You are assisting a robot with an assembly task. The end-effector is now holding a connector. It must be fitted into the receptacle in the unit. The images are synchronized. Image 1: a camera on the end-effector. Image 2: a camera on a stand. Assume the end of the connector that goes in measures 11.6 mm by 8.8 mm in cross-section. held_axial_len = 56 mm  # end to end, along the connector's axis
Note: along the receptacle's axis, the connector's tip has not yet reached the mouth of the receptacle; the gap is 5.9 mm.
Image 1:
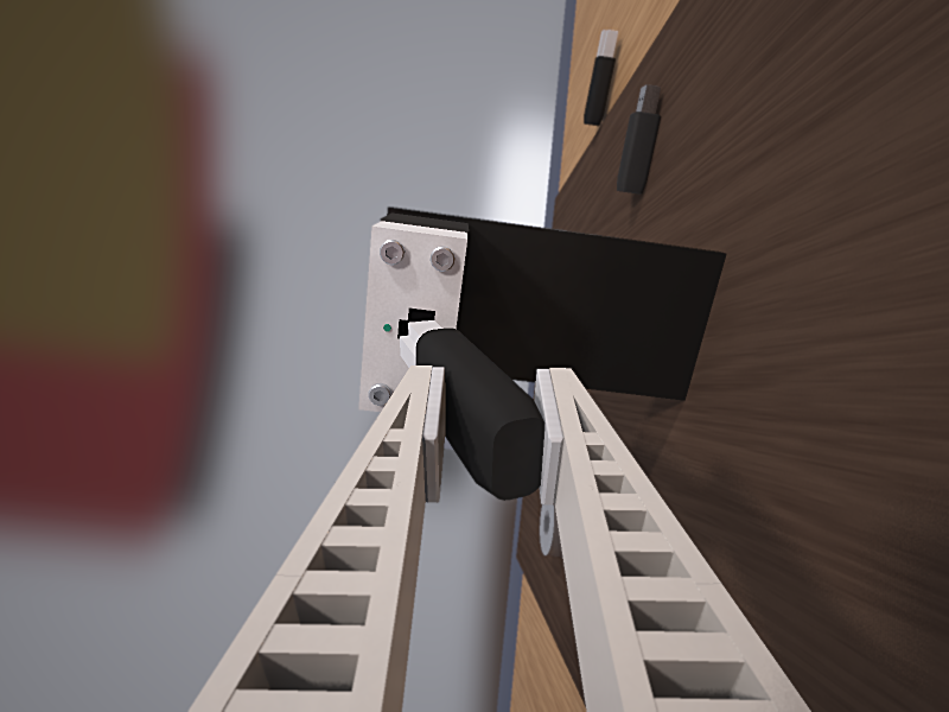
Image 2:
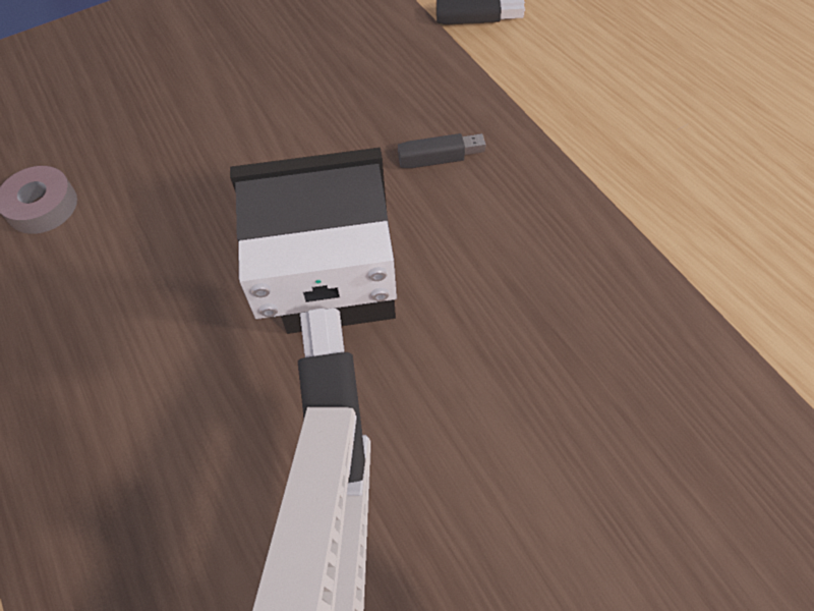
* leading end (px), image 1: [421, 343]
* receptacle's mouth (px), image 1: [419, 331]
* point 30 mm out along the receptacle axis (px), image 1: [408, 372]
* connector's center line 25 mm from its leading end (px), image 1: [454, 382]
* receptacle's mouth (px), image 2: [321, 294]
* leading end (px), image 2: [319, 311]
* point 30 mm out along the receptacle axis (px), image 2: [329, 375]
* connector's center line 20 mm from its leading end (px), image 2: [326, 371]
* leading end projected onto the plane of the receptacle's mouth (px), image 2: [318, 296]
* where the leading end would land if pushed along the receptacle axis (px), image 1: [423, 336]
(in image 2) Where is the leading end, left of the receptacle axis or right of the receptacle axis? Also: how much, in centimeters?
0.1 cm left
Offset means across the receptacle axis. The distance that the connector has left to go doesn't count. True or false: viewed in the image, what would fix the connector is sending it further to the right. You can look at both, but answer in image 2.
True
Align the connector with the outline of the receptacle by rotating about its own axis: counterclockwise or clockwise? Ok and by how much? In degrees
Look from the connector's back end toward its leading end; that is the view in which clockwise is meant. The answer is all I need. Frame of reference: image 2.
7° clockwise
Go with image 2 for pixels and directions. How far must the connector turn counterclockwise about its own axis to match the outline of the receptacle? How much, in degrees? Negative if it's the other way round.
-7
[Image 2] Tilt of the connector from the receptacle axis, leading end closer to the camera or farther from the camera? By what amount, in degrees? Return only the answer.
20° closer
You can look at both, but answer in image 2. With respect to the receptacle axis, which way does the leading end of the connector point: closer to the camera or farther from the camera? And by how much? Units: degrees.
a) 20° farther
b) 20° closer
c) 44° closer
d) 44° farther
b
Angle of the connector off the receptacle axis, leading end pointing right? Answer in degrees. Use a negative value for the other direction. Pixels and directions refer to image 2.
-1
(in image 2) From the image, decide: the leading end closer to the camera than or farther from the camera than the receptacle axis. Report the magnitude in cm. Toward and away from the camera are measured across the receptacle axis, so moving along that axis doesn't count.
0.1 cm farther
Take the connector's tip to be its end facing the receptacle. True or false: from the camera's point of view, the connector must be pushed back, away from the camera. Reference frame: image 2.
False
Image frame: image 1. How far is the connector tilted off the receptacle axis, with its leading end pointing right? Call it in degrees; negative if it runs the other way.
-20
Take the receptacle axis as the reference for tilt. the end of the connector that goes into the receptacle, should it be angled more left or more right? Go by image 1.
right
